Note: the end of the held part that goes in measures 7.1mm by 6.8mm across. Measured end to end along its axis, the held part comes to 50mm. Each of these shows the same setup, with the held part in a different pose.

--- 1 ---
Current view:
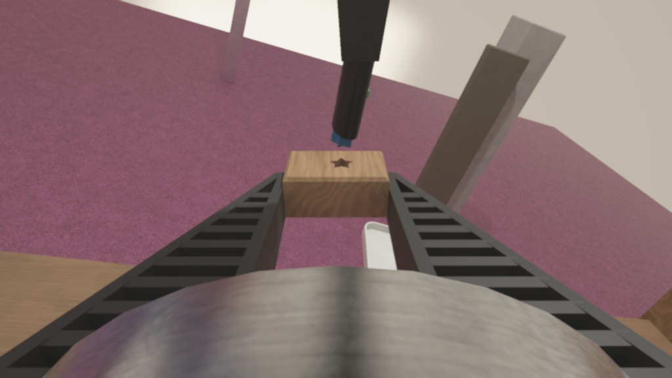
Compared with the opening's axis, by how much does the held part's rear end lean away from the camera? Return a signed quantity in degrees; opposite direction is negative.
-7
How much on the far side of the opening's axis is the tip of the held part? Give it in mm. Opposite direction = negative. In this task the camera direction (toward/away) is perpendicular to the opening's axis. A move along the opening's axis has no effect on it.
-10
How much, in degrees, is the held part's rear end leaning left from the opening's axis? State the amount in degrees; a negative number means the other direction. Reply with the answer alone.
-10
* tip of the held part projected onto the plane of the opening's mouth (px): x=341, y=175

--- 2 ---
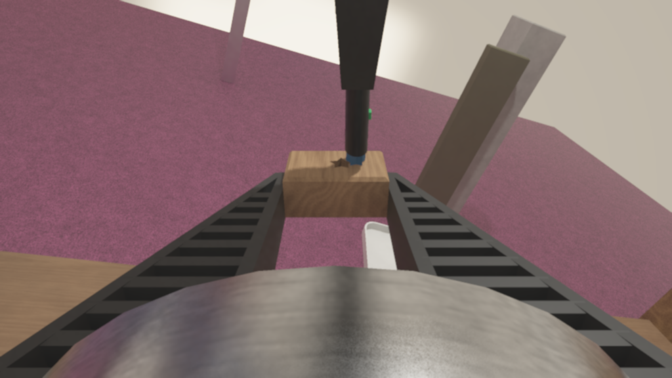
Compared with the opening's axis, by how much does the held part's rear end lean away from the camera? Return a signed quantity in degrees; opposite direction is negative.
0
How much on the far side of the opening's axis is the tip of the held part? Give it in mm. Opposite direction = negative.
+1
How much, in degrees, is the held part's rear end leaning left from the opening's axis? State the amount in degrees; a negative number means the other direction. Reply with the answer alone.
0
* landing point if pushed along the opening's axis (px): x=355, y=162

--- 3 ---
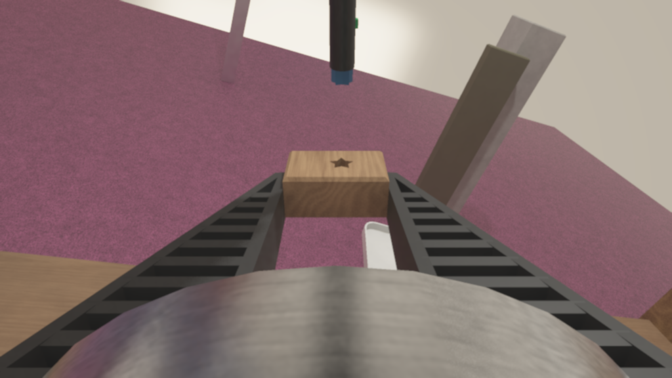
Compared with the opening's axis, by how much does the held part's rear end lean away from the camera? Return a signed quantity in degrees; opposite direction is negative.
0
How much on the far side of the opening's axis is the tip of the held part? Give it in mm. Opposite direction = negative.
0
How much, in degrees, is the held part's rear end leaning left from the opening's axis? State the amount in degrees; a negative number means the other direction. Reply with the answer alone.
0
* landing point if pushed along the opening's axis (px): x=341, y=163

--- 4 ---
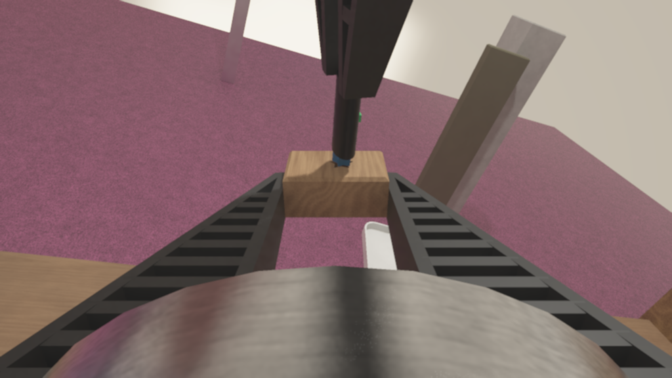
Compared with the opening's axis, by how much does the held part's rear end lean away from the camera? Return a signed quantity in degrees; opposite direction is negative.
-7
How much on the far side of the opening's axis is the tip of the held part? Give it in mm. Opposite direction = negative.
0
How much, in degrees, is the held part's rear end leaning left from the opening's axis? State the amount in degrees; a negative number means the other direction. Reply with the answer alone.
-4
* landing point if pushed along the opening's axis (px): x=342, y=163

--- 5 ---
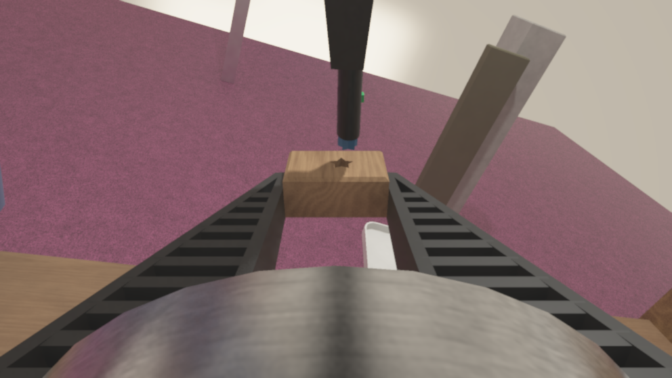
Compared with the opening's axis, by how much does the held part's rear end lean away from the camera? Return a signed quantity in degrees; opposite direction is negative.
0
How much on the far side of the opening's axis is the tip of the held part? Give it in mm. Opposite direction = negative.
+1
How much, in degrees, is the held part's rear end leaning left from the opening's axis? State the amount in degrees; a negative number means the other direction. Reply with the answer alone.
-1
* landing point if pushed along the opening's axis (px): x=347, y=162

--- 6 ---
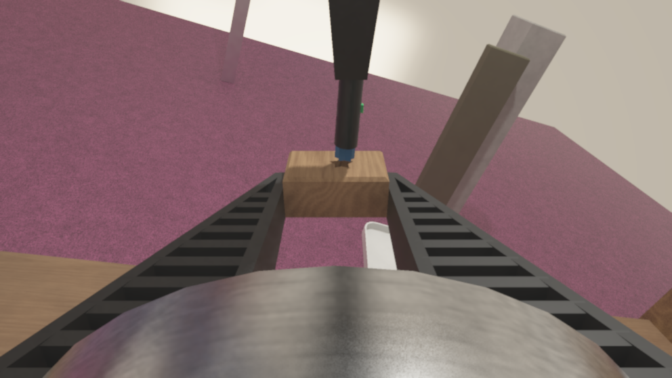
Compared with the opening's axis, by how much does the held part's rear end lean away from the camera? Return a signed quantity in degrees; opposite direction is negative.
+9
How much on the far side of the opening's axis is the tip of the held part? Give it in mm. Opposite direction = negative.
-3
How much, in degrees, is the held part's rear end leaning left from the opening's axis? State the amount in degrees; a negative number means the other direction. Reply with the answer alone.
-4
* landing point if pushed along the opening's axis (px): x=344, y=167

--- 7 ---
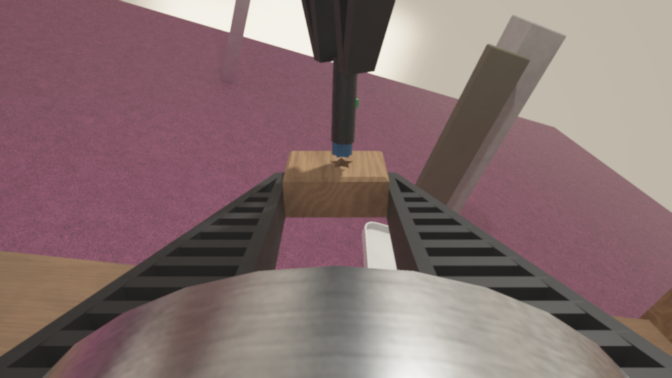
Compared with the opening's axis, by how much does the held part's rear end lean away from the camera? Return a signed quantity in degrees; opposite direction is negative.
+12
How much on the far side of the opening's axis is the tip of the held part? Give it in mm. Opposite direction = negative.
-4
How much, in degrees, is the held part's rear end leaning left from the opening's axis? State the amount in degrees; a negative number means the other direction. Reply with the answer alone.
-2
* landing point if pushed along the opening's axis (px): x=341, y=167

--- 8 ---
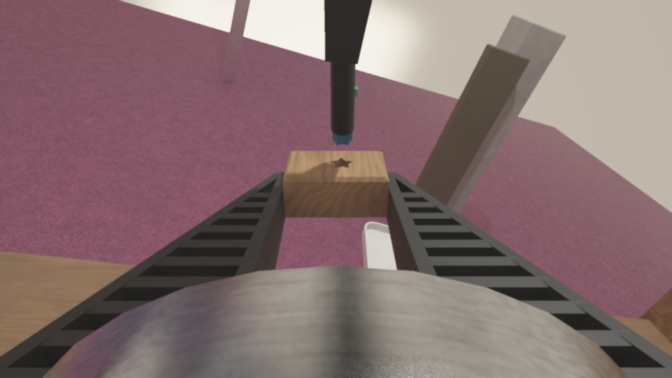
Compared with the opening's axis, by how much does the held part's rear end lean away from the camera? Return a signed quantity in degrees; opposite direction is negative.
0
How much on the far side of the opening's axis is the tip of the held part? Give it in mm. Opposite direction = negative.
0
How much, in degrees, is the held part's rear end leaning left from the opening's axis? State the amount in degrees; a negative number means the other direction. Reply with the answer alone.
0
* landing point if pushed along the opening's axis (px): x=342, y=162
